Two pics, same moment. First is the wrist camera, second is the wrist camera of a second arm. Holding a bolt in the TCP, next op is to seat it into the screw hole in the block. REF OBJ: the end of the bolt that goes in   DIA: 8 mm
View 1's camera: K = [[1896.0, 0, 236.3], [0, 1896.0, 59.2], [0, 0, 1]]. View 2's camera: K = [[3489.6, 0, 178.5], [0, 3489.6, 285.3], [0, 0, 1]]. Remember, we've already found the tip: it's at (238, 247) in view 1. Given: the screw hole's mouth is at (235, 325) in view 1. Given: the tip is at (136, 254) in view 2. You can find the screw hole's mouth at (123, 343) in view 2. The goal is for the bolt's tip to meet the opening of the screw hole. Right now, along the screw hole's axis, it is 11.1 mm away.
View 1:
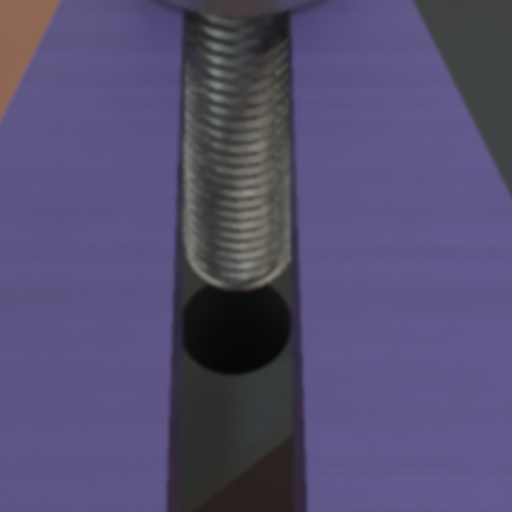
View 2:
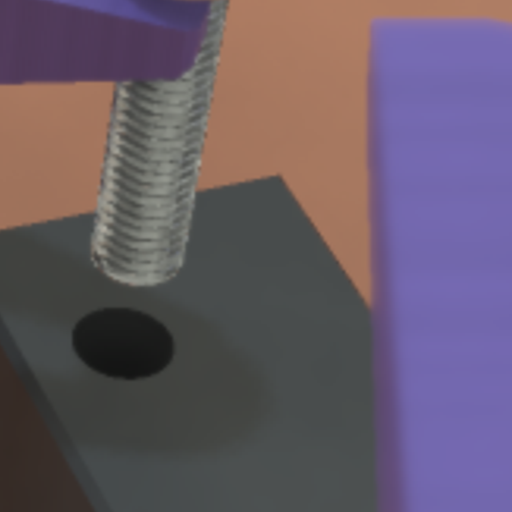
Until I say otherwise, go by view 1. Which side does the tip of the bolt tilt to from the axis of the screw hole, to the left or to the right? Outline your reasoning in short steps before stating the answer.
Tip at (238, 247)
20 mm back along its center line: (238, 79)
If it were straight, that would be at (215, 80)
The difference has a component of 22.4 px to the right
At about 15.33 px/mm, that's 22.4 / 15.33 = 1.5 mm
Its tail end leans asin(1.5 / 20) = 4° that way, so its tip points to the left
=> left

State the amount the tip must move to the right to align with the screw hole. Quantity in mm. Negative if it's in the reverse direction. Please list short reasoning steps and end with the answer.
Tip at (238, 247), screw hole at (235, 325)
Gap along the axis ≈ 11.1 mm
Pushed straight in, it lands at (248, 324)
Its miss has a component of 13.1 px to the right
Scale that way ≈ 12.82 px/mm
Offset = 13.1 / 12.82 = 1.0 mm
=> -1.0

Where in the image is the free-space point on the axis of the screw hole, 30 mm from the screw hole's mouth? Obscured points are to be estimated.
(201, 91)

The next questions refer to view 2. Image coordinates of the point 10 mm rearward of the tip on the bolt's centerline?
(150, 169)

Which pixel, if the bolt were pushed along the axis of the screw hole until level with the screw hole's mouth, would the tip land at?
(119, 350)
